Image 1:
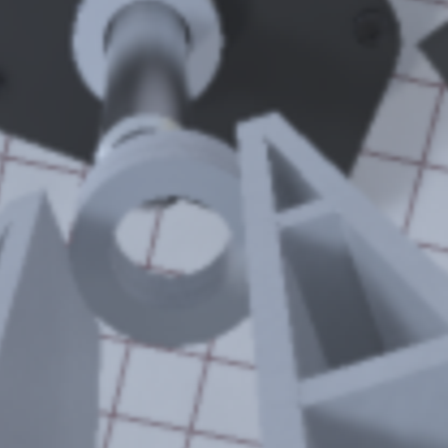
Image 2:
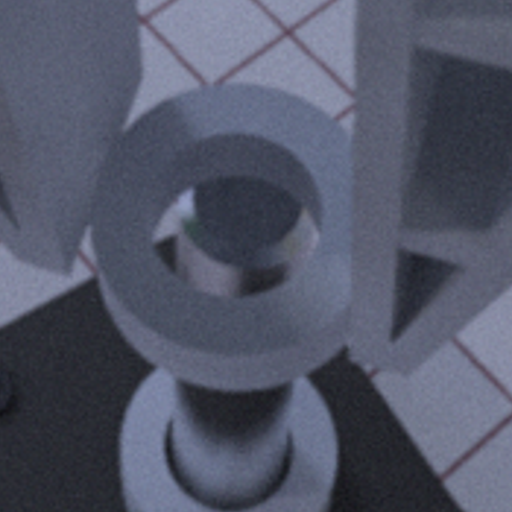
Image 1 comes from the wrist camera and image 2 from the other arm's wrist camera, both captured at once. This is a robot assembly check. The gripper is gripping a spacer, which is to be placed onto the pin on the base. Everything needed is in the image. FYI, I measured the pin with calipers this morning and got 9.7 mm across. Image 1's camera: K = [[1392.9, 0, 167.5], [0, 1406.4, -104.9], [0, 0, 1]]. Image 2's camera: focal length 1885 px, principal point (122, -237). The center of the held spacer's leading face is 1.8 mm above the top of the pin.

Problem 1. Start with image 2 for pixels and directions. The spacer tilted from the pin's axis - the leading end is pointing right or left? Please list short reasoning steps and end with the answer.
Leading end at (237, 253)
10 mm back along its center line: (233, 187)
If it were straight, that would be at (242, 179)
The difference has a component of 8.7 px left
At about 16.04 px/mm, that's 8.7 / 16.04 = 0.5 mm
Its back end leans asin(0.5 / 10) = 3° that way, so its leading end points right
Answer: right
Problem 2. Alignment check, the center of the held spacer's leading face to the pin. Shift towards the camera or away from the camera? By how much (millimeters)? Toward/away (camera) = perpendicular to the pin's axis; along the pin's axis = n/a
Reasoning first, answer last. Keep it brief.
Image 2: leading end at (237, 253), pin at (248, 197)
Image 1: leading end at (172, 221), pin at (147, 167)
Let g be the gap along the axis, d the offset away from image 2's camera, and s the offset to the right in image 2
s ≈ -0.5 mm
In image 2 it looks -3.7 mm out along the axis: 0.48 g + 0.88 d = -3.7
In image 1 it looks 5.0 mm out along the axis: 0.35 g - 0.79 d - 0.5 s = 5.0
Solving: g = 1.8 mm, d = -5.2 mm
Answer: 5.2 mm away
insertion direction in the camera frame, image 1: [-0.01, -0.16, 0.99]
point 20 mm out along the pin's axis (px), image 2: (260, 38)
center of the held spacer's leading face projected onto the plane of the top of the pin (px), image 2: (236, 266)
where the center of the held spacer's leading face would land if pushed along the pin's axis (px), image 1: (172, 213)
